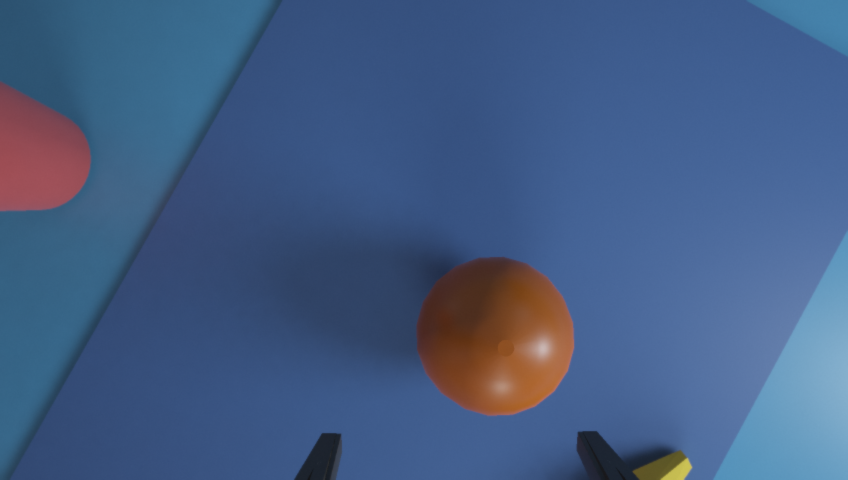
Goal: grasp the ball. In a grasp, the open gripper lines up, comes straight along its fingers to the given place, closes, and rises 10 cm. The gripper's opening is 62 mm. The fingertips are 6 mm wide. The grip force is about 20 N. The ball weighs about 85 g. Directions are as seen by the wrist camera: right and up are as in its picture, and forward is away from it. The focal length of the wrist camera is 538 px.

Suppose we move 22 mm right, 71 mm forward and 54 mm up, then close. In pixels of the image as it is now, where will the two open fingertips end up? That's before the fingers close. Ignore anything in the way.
(425, 238) and (582, 238)

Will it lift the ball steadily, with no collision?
No

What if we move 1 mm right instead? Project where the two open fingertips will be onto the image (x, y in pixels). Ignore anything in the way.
(346, 442) and (581, 440)

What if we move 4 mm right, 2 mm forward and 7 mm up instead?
(358, 412) and (588, 411)

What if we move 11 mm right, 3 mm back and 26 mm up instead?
(383, 347) and (623, 346)

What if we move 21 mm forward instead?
(352, 416) and (557, 414)
